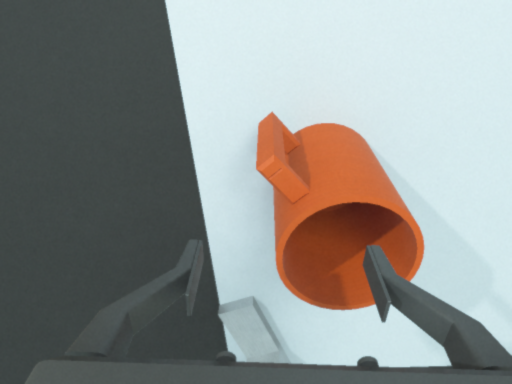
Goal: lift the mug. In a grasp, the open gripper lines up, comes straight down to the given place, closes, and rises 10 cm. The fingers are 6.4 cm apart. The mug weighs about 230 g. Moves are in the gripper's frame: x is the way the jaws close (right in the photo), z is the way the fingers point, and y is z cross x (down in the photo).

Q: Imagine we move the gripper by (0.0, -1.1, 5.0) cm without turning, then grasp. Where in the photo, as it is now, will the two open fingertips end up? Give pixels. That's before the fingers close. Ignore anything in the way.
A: (216, 168) and (345, 172)

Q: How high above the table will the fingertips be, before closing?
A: 8.6 cm

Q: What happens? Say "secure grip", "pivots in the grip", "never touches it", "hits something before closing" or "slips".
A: hits something before closing

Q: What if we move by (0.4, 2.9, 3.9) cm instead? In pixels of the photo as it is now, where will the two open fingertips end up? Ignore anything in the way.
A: (223, 247) and (345, 251)

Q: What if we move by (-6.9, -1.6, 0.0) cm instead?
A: (18, 211) and (187, 216)
